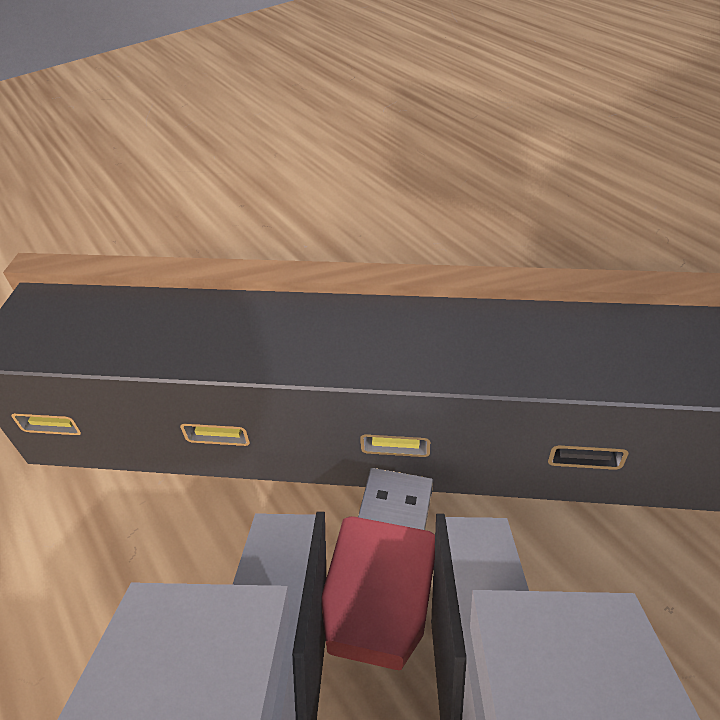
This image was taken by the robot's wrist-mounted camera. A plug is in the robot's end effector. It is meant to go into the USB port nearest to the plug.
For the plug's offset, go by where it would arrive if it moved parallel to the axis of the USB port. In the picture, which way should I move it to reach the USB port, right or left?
left
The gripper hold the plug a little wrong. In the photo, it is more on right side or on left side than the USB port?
Right side
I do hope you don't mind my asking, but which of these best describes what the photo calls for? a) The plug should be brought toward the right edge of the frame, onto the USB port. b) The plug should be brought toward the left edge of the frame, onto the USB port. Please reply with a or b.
b
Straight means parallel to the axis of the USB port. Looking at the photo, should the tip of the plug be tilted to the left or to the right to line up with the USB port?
To the left.
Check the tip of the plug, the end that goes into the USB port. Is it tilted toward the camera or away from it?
Away from it
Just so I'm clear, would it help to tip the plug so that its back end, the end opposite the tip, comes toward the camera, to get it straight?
No
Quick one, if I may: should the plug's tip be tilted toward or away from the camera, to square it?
Toward
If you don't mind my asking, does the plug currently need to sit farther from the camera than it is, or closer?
farther
